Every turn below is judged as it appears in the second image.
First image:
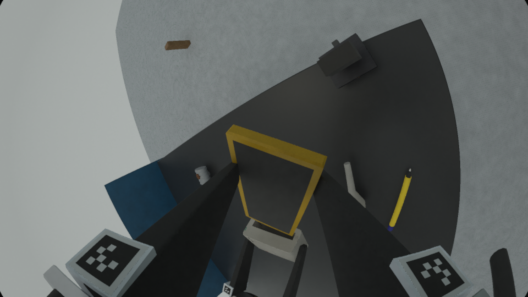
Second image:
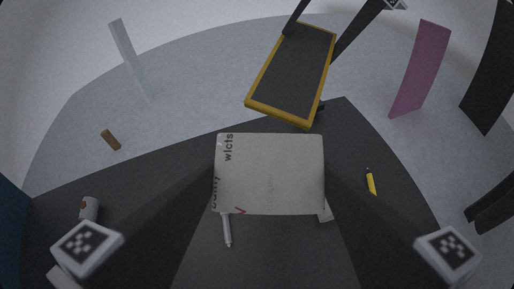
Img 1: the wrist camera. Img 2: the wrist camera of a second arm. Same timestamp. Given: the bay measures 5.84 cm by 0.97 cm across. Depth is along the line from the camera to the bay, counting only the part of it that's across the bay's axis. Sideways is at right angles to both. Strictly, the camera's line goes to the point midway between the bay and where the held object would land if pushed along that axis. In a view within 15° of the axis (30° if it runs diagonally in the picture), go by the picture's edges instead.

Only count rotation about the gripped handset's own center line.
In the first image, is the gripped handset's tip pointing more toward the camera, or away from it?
Away
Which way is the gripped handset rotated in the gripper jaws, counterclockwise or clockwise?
Counterclockwise
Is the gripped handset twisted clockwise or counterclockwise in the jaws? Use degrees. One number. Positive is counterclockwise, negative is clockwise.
21.8
